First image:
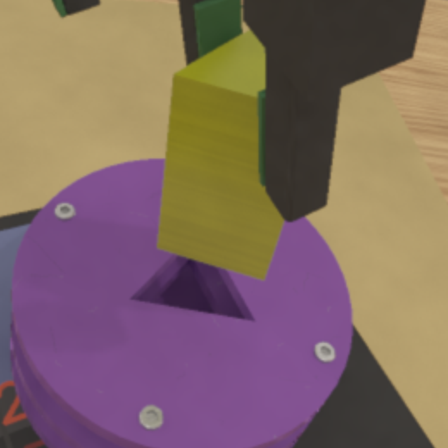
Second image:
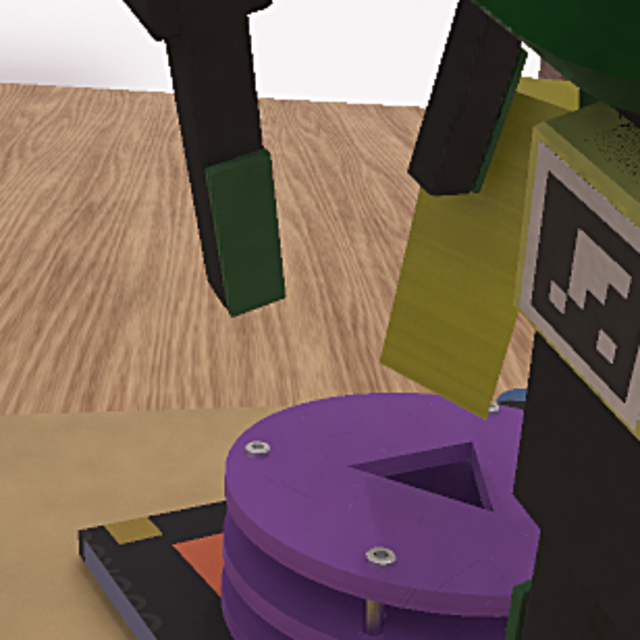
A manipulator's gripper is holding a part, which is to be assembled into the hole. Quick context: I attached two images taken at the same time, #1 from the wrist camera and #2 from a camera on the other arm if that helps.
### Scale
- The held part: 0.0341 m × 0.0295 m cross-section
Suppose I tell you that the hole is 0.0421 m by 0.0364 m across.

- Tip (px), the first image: [218, 238]
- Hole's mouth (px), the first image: [196, 280]
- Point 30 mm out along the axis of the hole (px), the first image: [215, 224]
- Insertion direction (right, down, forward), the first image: [-0.21, 0.70, 0.69]
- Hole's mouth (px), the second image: [437, 471]
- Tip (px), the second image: [453, 381]
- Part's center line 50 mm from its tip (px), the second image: [505, 191]
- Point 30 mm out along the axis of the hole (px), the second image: [451, 366]
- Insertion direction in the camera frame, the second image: [-0.06, 0.88, 0.48]
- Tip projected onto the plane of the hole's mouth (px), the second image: [441, 468]
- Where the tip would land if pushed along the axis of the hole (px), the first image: [202, 284]
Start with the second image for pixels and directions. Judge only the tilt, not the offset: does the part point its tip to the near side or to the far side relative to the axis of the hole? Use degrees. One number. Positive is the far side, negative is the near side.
4
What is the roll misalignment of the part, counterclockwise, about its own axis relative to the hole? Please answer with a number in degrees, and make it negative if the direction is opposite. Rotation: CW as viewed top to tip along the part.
-11
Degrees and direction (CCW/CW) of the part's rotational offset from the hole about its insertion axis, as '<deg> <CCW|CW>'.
11 CW
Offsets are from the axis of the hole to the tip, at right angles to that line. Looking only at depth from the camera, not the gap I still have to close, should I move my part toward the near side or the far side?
Toward the near side.
